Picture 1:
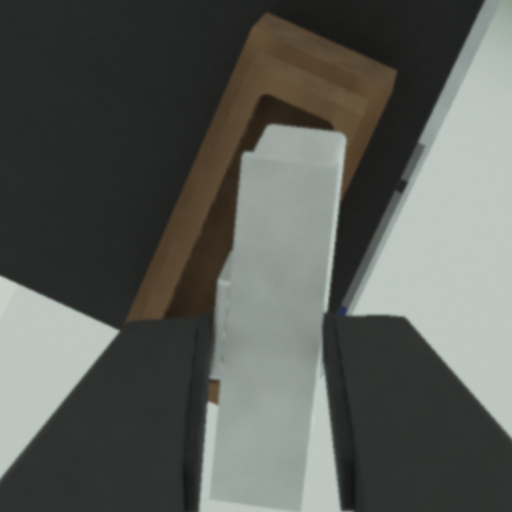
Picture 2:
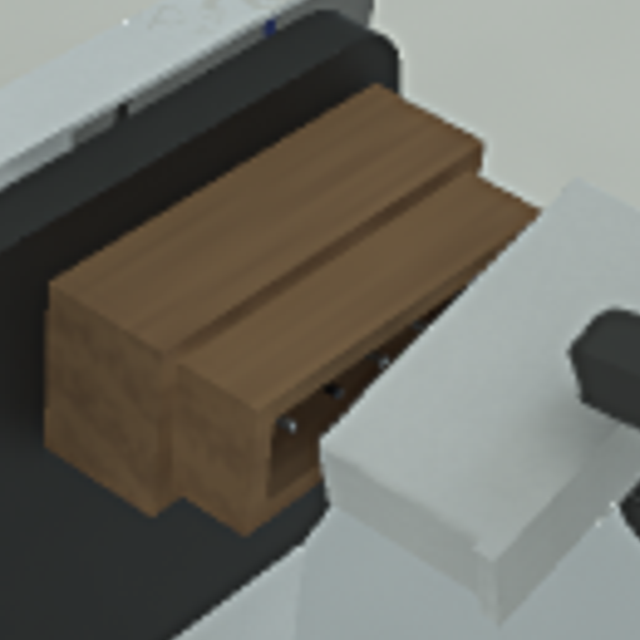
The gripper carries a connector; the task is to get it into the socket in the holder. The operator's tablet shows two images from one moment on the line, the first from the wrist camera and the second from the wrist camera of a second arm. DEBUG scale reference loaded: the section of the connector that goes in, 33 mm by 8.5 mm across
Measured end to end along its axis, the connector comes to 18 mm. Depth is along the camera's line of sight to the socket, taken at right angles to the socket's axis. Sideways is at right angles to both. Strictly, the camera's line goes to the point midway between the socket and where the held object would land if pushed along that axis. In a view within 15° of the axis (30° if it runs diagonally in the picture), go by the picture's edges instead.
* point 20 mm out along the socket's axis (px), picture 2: [593, 484]
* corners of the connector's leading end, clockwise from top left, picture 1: [265, 122], [346, 132], [314, 426], [237, 415]
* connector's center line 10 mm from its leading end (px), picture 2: [552, 394]
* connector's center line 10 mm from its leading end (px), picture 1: [281, 309]
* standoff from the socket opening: 0.50 cm
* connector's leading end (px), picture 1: [290, 277]
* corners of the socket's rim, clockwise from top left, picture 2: [273, 419], [526, 242], [510, 325], [264, 504]
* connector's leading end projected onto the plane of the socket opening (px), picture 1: [295, 262]

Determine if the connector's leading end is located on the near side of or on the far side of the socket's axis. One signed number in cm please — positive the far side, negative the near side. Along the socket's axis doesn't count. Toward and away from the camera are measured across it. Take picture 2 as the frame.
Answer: -0.49
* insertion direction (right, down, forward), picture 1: [0.13, -0.20, 0.97]
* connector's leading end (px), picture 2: [453, 337]
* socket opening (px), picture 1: [239, 242]
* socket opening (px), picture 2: [399, 369]
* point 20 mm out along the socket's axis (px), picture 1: [208, 304]

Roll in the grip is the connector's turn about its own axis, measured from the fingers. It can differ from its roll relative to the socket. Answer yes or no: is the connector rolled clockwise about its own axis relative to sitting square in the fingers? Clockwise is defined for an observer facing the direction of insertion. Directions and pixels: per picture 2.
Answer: yes

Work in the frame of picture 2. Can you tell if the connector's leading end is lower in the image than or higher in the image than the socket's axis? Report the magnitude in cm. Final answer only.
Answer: 0.45 cm higher
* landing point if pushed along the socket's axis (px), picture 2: [404, 309]
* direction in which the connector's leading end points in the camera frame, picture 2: [-0.74, -0.51, 0.44]

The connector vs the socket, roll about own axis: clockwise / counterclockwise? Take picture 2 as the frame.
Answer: counterclockwise
